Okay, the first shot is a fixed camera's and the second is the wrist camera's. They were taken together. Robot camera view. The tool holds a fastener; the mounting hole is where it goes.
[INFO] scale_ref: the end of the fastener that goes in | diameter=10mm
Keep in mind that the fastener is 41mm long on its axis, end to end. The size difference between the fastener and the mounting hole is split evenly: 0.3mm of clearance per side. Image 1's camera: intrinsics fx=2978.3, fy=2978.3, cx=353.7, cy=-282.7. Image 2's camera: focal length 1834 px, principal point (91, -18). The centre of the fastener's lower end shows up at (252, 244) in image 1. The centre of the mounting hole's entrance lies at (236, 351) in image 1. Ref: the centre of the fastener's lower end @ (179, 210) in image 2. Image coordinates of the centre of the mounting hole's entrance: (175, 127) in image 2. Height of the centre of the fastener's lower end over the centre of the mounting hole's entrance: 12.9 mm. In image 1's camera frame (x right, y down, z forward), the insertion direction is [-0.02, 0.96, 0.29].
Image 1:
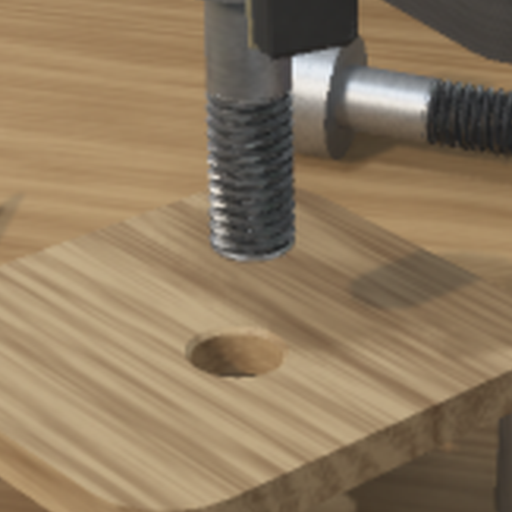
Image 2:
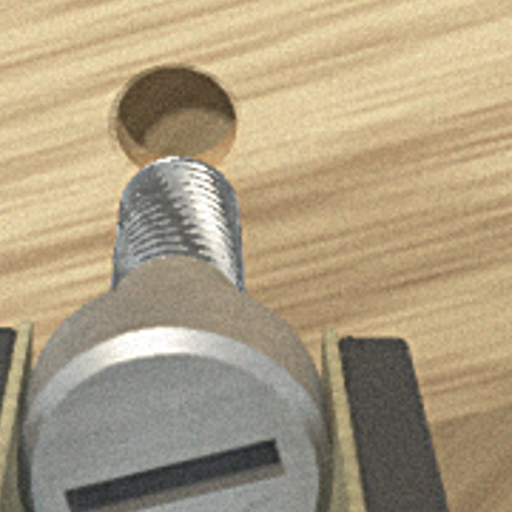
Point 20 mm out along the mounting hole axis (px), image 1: (239, 191)
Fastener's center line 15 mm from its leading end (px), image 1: (250, 122)
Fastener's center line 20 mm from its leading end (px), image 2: (177, 321)
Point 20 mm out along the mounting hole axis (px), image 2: (171, 225)
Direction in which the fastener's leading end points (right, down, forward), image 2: [0.05, -0.27, 0.96]
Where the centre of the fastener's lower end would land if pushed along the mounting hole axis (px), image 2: (181, 148)
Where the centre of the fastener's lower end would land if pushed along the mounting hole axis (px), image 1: (251, 346)
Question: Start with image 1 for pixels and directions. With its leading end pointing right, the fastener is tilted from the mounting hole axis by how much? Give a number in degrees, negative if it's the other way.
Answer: 2
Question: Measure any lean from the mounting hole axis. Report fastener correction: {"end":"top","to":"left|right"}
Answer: {"end":"top","to":"right"}
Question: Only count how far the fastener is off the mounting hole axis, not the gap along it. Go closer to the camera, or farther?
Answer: Closer.
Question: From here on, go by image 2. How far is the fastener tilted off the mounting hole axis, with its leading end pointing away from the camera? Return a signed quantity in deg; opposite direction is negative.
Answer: 2
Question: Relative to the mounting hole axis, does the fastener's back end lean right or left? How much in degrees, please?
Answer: 0°
